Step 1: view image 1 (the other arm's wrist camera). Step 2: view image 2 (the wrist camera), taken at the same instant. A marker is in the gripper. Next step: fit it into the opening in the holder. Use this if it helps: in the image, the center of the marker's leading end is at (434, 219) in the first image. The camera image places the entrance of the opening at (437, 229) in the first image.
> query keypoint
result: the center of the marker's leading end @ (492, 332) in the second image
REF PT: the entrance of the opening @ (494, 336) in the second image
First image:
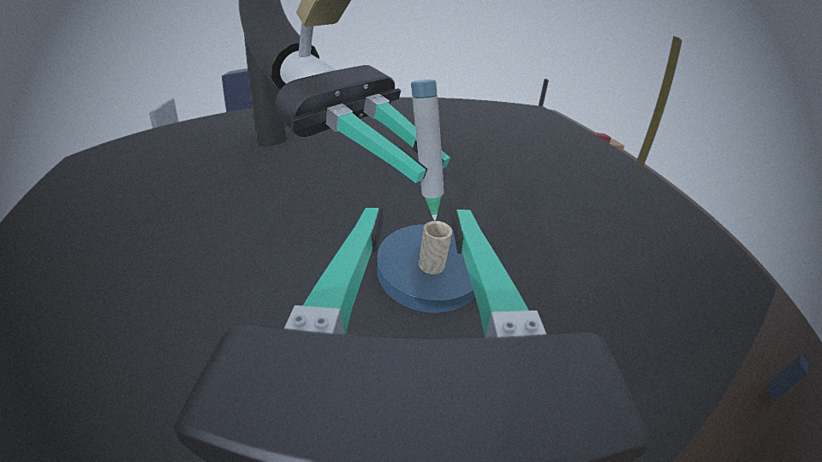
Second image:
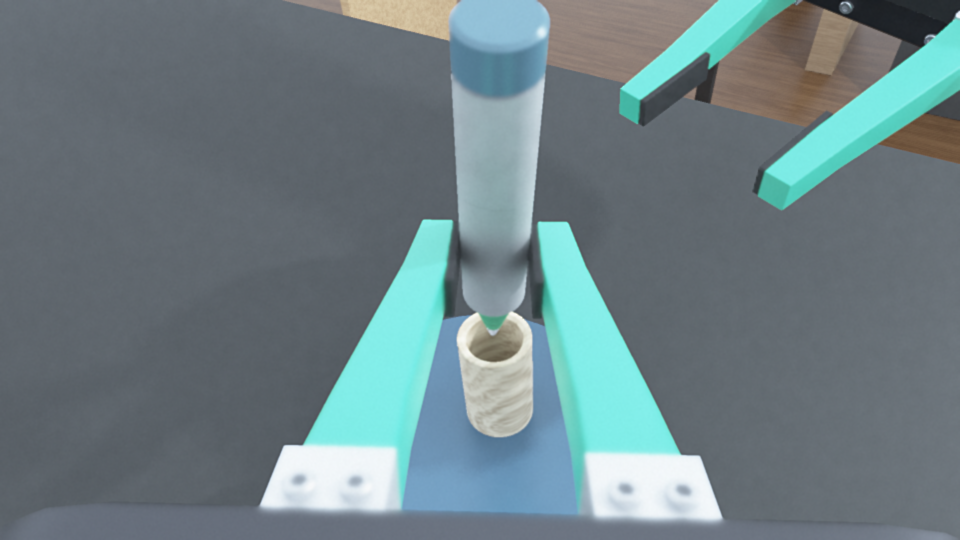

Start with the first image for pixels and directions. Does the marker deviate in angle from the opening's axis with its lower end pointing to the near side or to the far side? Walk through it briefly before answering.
If it were straight, the marker would be seen about 55° from end-on
It's seen about 58° from end-on
Its rear end leans 58 - 55 = 3° to the far side, so its lower end points to the near side
Answer: Near side

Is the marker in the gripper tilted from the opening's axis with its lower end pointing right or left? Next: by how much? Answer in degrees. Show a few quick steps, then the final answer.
Lower end at (434, 219)
50 mm back along its center line: (430, 167)
If it were straight, that would be at (442, 169)
The difference has a component of 11.3 px left
At about 1.23 px/mm, that's 11.3 / 1.23 = 9.2 mm
Its rear end leans asin(9.2 / 50) = 11° that way, so its lower end points right
Answer: Right, 11°

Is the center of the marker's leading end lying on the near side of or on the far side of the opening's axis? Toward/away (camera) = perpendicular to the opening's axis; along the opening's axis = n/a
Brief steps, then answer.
The first image: lower end at (434, 219), opening at (437, 229)
The second image: lower end at (492, 332), opening at (494, 336)
Let g be the gap along the axis, d the offset away from the first image's camera, and s the offset to the right in the first image
s ≈ -4.1 mm
In the first image it looks 8.0 mm out along the axis: 0.8 g + 0.6 d + 0.01 s = 8.0
In the second image it looks -0.4 mm across the axis (right is positive): -0.87 d - 0.49 s = -0.4
Solving: g = 8.0 mm, d = 2.8 mm
Answer: Far side

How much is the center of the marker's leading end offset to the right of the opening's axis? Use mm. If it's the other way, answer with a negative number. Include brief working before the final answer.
Lower end at (434, 219), opening at (437, 229)
Gap along the axis ≈ 8.1 mm
Pushed straight in, it lands at (433, 226)
Its miss has a component of 4.5 px left
Scale that way ≈ 1.1 px/mm
Offset = 4.5 / 1.1 = 4.1 mm
Answer: -4.1
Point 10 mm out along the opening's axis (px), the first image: (439, 220)
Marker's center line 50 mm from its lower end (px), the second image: (494, 244)
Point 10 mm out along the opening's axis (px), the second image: (492, 318)
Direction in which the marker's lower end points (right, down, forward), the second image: [0.01, 0.56, 0.83]
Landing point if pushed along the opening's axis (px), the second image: (494, 347)

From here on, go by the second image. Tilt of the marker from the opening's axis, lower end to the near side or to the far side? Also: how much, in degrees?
Far side, 11°

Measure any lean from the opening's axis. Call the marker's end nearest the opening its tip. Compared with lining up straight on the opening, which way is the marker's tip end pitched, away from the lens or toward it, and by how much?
Away from the lens, 11°
